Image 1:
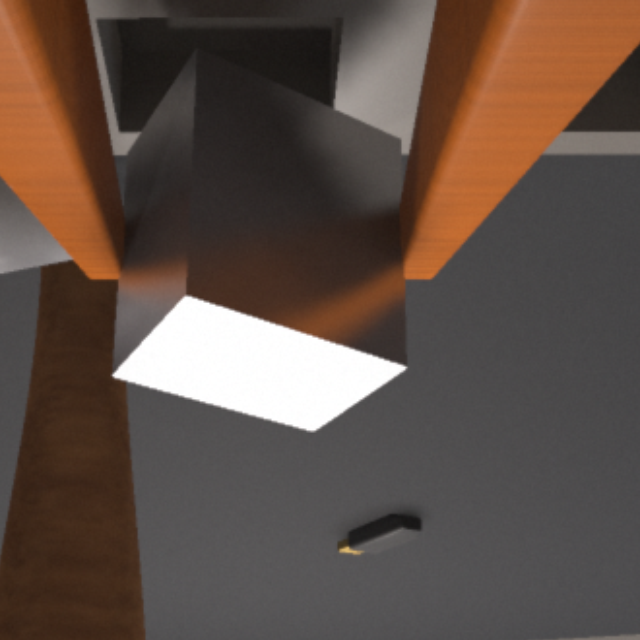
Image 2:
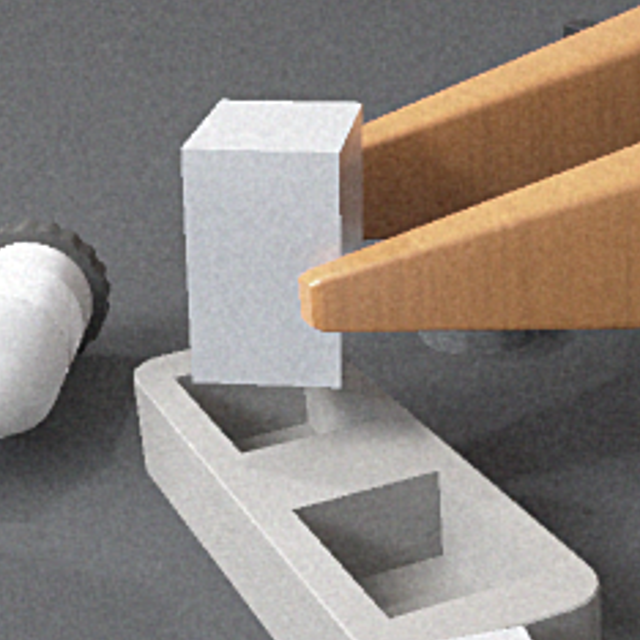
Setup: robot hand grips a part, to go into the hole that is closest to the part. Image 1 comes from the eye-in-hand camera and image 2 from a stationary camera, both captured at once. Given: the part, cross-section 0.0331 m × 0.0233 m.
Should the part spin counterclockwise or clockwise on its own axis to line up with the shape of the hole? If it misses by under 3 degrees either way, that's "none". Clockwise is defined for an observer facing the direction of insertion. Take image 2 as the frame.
counterclockwise
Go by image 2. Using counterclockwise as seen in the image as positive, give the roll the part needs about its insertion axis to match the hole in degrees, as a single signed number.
29.9
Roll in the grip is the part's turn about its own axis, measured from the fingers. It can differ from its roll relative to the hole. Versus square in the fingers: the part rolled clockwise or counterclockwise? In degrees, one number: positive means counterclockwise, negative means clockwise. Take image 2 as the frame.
-29.9
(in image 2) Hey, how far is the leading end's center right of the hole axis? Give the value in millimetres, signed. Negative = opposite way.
2.2
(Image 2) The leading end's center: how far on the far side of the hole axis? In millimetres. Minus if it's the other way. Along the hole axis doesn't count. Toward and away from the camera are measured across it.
-5.6
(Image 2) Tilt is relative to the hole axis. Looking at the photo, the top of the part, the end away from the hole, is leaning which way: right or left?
right
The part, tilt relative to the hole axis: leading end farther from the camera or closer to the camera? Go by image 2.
closer
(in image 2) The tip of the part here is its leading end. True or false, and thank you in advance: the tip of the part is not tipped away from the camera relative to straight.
True
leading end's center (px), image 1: x=262, y=146
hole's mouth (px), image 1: x=222, y=79
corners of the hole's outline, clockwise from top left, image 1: x=95, y=18, x=343, y=17, x=331, y=132, x=119, y=132
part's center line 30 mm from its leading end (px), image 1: x=258, y=326
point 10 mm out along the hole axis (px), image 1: x=221, y=138
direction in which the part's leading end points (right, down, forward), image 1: [0.02, -0.96, 0.29]
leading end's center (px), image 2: x=281, y=347
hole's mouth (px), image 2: x=273, y=397
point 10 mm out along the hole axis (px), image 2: x=268, y=343
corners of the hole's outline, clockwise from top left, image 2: x=173, y=377, x=301, y=348, x=380, y=418, x=241, y=453
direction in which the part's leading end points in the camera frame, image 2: [0.00, 0.91, 0.42]
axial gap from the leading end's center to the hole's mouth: 11.5 mm
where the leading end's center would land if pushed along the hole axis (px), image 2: x=287, y=410
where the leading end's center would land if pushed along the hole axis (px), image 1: x=262, y=78
